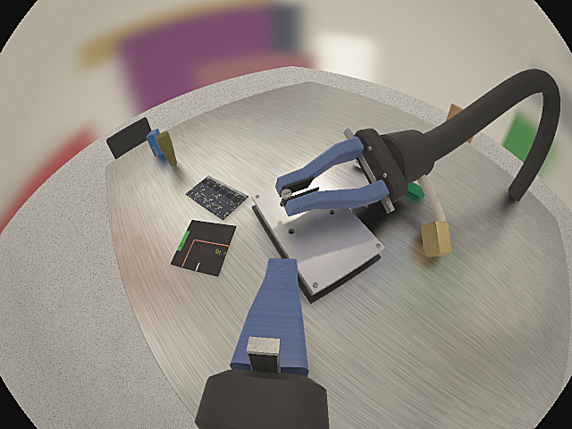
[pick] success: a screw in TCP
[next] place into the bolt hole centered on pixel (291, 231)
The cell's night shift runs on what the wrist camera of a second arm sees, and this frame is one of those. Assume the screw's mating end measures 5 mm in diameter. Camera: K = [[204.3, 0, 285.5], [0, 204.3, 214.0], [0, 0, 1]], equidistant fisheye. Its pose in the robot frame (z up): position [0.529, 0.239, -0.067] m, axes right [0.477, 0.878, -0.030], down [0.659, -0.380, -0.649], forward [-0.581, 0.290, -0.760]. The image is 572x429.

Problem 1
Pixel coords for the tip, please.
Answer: [282, 204]
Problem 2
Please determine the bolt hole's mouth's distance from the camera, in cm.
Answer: 20.1 cm
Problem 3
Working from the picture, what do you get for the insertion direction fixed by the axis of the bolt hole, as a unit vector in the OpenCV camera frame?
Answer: [0.03, 0.65, 0.76]
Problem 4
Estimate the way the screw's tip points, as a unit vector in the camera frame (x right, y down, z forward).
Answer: [-0.16, 0.27, 0.95]
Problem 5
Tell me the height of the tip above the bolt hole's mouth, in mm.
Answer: 12.4 mm
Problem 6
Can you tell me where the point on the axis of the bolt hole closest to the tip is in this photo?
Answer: [291, 223]
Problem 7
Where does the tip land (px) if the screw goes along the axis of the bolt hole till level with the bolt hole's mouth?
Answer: [282, 212]
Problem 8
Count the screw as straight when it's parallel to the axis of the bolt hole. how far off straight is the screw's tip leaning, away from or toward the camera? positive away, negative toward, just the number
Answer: +25°
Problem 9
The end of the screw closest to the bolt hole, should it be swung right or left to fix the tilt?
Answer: It should be swung right.
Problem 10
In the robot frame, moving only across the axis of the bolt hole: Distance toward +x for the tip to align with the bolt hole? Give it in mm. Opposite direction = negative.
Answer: +26.1
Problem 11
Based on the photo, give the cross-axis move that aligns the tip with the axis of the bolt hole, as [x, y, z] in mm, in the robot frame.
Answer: [26.1, -4.1, 0.0]
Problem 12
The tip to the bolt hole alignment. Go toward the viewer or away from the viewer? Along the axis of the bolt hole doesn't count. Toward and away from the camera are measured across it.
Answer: Toward
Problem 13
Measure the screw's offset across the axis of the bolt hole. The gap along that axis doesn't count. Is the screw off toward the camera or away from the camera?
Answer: away from the camera
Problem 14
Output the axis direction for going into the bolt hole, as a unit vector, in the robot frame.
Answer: [0.00, 0.00, -1.00]
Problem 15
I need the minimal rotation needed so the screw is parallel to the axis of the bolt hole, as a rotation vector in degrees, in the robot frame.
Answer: [-2, -27, 0]
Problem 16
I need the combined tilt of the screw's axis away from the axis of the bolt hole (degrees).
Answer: 27°
